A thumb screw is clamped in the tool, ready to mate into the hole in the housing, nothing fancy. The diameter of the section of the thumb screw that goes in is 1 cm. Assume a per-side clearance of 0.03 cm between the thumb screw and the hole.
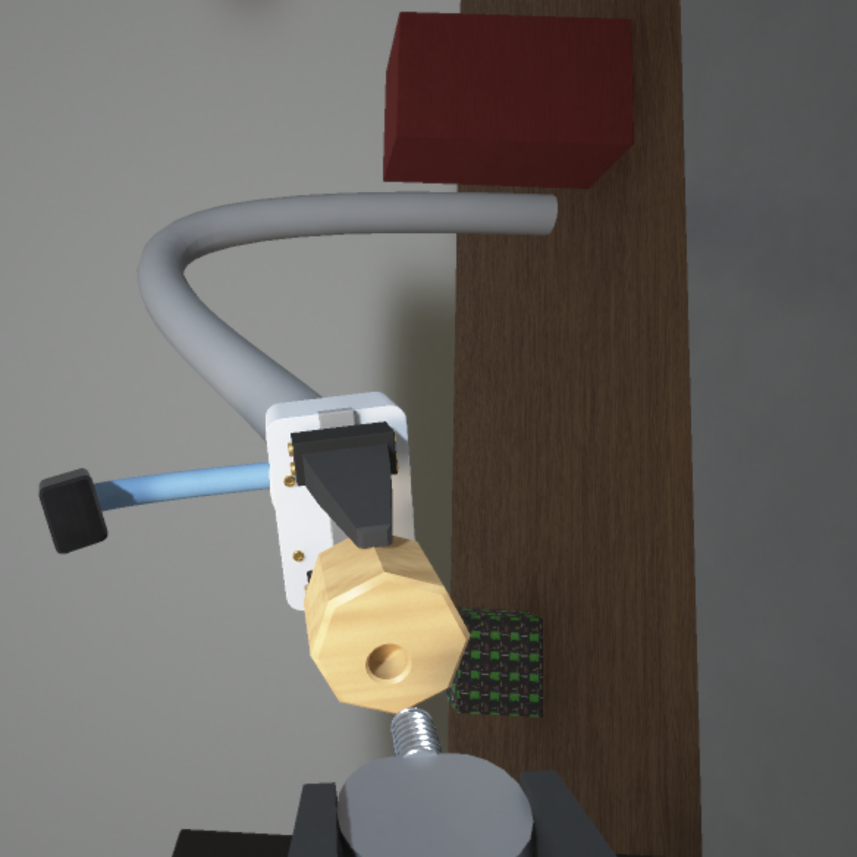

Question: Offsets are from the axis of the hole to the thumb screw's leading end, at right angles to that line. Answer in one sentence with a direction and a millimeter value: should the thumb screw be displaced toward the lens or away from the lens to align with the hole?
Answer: It should be displaced 3 mm away from the lens.
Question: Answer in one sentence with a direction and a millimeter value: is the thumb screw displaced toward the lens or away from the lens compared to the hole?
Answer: It is displaced 3 mm toward the lens.
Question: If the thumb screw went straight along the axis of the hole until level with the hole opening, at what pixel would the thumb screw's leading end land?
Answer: (388,655)
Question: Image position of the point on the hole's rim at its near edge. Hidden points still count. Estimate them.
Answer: (383,647)
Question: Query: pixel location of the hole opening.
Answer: (388,664)
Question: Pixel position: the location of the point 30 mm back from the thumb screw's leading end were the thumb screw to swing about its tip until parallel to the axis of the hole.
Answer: (453,846)
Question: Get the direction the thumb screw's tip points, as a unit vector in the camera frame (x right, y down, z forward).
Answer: [0.05, -0.24, 0.97]
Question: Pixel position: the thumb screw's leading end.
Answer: (412,724)
